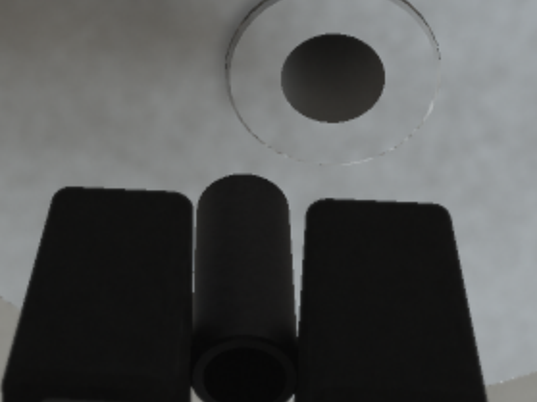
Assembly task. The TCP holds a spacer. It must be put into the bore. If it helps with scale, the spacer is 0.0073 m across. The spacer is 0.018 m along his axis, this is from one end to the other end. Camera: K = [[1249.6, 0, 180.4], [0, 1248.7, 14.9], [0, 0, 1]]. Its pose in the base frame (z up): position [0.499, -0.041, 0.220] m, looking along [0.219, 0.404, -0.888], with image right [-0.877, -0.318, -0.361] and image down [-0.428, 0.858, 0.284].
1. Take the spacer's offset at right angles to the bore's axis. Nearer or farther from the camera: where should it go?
nearer
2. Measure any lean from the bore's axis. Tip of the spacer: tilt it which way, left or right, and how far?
2° to the right
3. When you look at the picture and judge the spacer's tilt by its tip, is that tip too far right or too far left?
The tip is too far left.
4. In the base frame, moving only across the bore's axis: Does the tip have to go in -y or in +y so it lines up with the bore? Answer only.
-y
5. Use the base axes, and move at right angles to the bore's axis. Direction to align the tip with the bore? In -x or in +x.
-x
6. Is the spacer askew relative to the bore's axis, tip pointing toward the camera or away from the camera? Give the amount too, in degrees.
0°
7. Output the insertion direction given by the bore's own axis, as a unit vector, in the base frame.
[0.33, -0.07, -0.94]
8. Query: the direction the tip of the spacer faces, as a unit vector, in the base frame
[0.36, -0.06, -0.93]
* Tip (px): (242, 211)
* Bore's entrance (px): (332, 79)
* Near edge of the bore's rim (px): (333, 33)
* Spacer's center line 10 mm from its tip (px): (243, 296)
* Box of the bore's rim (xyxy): [281, 33, 384, 122]
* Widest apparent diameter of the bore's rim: 104 px
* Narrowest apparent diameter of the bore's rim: 89 px
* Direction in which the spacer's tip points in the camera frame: [0.04, -0.47, 0.88]
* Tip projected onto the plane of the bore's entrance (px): (247, 105)
